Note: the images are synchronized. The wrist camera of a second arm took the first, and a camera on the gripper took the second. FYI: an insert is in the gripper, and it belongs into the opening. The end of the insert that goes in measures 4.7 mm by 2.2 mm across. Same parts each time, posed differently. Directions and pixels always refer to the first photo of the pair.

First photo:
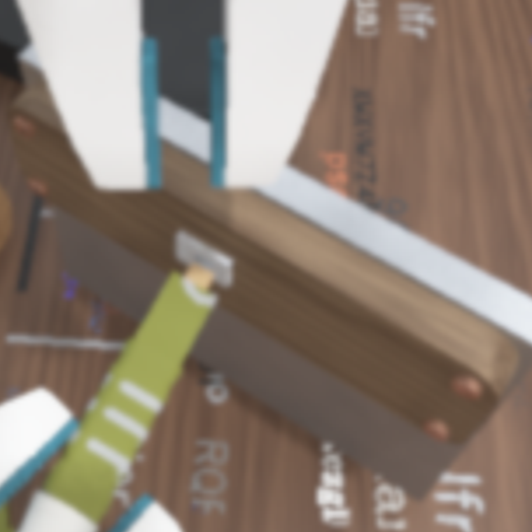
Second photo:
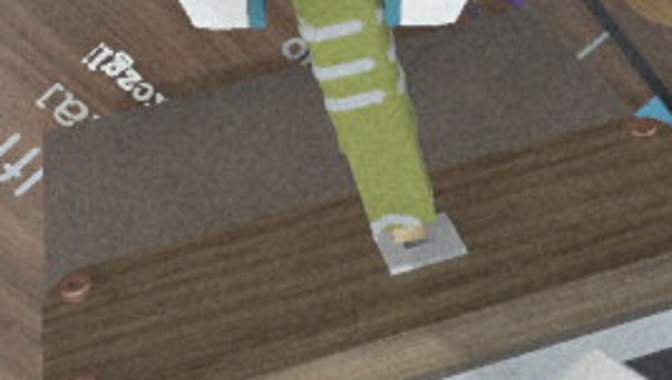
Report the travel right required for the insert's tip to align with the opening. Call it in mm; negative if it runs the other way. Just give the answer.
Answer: -1.0
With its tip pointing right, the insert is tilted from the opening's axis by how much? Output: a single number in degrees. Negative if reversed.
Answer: -7
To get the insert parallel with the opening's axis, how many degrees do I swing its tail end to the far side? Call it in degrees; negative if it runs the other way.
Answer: 3
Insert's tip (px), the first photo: [202, 269]
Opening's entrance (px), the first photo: [202, 261]
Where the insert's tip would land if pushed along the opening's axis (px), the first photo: [207, 263]

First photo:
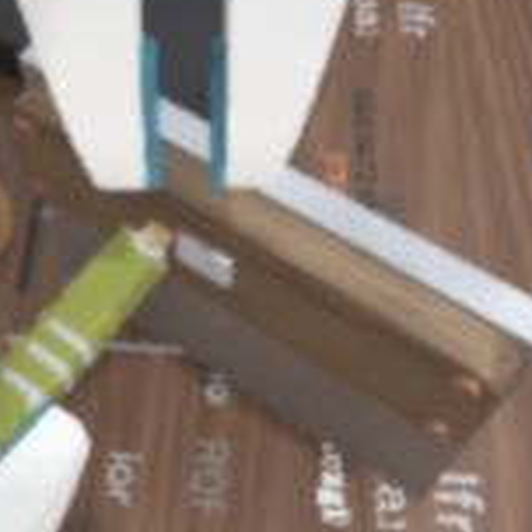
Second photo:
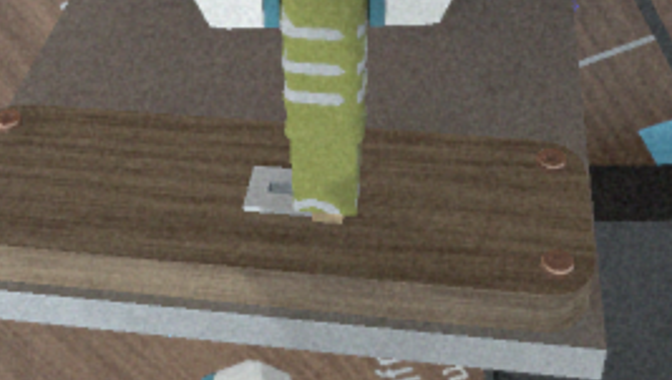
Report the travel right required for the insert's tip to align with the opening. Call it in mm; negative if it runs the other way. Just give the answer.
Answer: 9.8
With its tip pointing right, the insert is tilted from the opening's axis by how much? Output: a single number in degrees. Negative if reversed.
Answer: 2
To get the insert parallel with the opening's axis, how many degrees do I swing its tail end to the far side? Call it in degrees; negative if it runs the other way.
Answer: 2
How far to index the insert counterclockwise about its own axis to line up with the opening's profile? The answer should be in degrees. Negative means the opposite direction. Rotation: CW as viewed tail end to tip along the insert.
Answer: -1
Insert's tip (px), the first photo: [161, 229]
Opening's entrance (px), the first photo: [202, 261]
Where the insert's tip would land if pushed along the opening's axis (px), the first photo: [167, 222]

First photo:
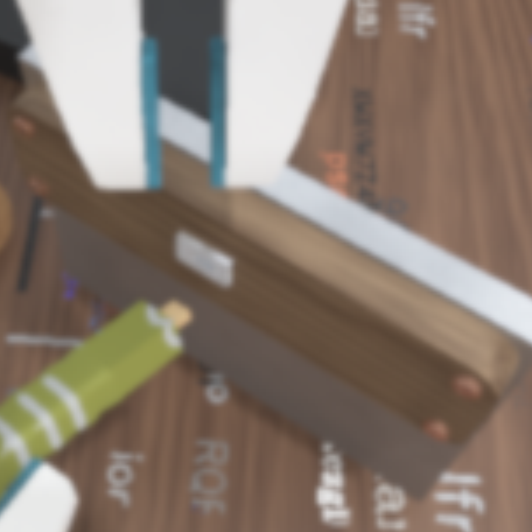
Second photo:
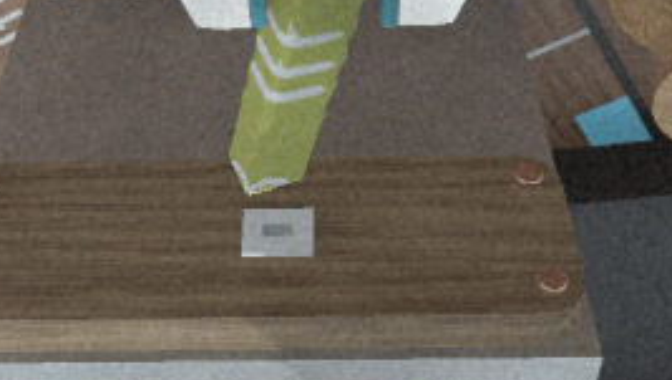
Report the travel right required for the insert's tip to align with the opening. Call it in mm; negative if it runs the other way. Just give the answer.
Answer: -2.4
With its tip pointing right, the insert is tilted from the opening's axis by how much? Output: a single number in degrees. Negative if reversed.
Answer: 15
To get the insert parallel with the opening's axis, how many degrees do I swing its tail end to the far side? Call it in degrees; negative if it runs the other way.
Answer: 4
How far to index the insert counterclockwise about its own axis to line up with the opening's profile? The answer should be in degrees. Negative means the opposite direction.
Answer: -24
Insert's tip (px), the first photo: [182, 309]
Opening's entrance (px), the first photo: [202, 261]
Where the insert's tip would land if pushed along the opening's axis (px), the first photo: [213, 268]

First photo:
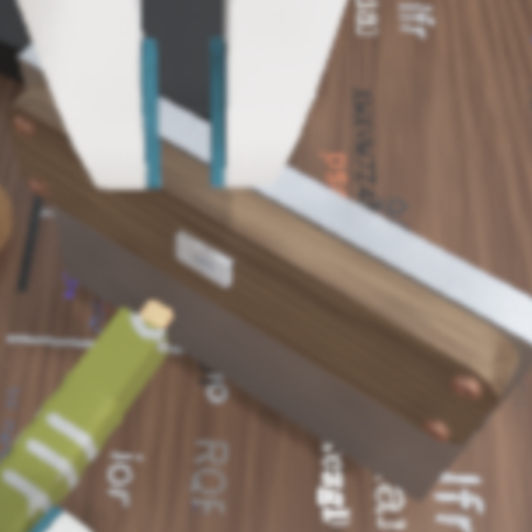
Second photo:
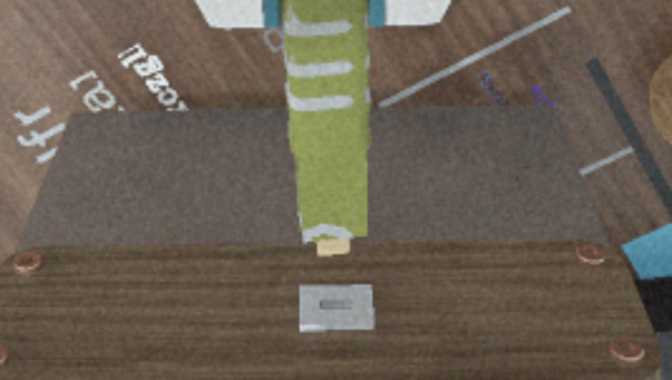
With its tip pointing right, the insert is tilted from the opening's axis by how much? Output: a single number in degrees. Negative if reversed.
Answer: 0
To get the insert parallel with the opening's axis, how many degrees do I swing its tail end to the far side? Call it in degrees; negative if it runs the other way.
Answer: 3
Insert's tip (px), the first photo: [161, 308]
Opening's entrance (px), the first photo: [202, 261]
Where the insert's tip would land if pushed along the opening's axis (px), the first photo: [204, 252]
